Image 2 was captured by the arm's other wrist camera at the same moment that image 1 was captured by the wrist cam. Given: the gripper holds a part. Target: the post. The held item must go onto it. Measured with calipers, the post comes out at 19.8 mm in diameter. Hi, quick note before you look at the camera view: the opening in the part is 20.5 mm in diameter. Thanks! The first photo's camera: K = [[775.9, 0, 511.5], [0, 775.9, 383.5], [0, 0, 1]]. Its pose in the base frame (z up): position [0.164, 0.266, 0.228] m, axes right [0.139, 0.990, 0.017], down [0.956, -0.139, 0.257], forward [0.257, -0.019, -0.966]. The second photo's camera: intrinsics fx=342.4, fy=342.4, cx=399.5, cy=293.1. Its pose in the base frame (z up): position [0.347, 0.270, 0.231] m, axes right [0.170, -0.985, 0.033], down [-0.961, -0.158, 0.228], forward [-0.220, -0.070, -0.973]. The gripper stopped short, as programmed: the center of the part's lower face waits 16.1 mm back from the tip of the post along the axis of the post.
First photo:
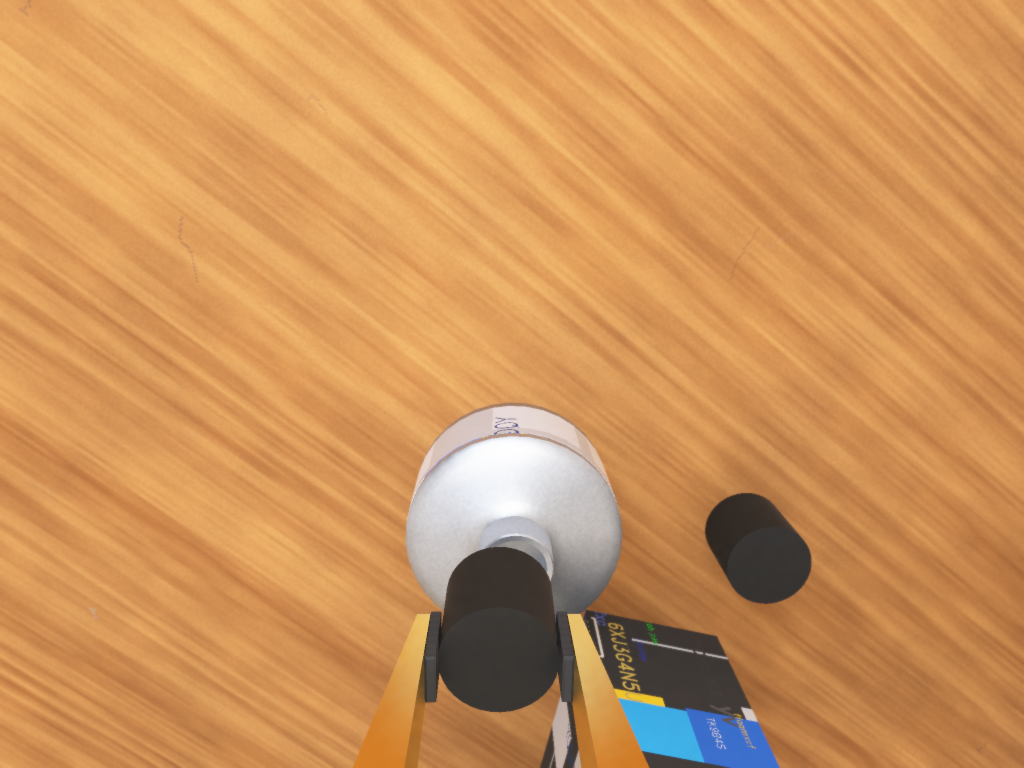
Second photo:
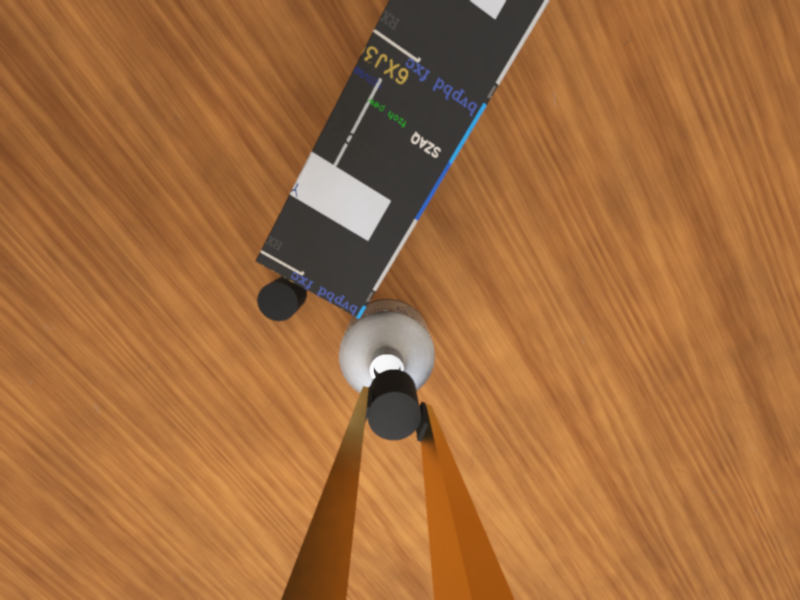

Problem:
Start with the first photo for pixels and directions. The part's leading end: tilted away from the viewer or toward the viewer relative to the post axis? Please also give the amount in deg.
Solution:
1° toward

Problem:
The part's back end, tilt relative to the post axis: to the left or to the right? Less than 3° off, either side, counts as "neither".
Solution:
neither

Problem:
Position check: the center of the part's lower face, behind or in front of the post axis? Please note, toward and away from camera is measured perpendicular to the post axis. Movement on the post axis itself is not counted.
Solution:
in front

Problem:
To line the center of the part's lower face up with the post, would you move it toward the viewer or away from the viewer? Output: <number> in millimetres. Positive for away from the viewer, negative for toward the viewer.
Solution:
2.7
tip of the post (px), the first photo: (515, 569)
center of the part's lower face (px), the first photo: (499, 593)
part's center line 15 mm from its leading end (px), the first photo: (499, 631)
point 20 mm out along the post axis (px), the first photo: (517, 612)
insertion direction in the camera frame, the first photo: [-0.02, -0.26, 0.97]
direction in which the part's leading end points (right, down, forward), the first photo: [-0.01, -0.28, 0.96]
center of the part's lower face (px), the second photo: (392, 390)
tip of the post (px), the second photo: (387, 370)
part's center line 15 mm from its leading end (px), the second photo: (393, 405)
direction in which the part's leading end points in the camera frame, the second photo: [-0.05, -0.21, 0.98]
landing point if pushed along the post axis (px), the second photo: (392, 376)
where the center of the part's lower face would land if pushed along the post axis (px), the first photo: (499, 560)
